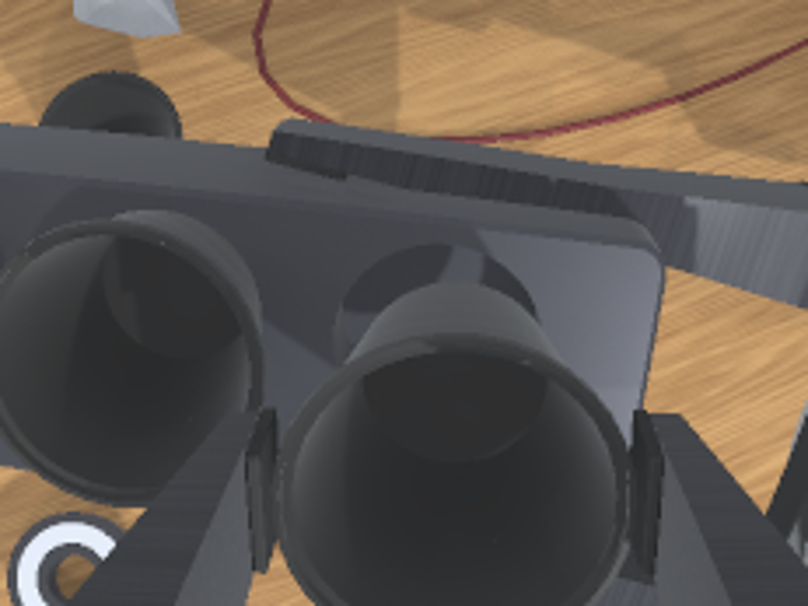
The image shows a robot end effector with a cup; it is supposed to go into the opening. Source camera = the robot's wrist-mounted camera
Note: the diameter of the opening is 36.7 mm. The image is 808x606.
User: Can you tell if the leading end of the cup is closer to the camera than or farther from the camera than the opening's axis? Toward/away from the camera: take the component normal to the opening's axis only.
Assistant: farther
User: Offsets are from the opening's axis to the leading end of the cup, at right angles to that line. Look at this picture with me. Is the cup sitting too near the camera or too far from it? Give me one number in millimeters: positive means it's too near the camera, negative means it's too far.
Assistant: -1 mm
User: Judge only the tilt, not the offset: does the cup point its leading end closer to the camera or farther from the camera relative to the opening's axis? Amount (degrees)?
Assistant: 0°
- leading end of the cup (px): x=454, y=376
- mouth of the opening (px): x=437, y=345
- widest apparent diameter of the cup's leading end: 196 px
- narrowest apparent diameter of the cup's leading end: 182 px
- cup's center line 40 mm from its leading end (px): x=454, y=484
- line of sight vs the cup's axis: 21°
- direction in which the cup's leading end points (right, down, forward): [0.01, -0.32, 0.95]
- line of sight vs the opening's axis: 20°
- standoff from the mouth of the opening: 12 mm
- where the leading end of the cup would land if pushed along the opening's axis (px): x=455, y=352
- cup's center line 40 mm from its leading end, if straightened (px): x=454, y=484
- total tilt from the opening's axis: 0°
